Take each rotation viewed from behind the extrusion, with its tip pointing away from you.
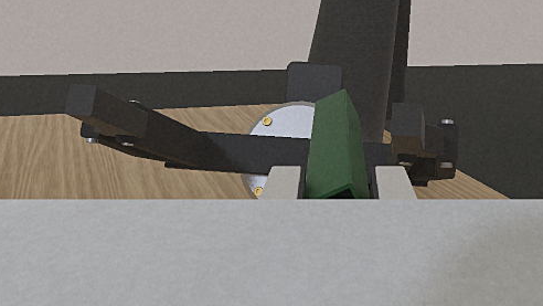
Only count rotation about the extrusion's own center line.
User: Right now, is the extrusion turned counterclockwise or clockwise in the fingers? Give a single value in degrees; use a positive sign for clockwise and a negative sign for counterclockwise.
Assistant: -25
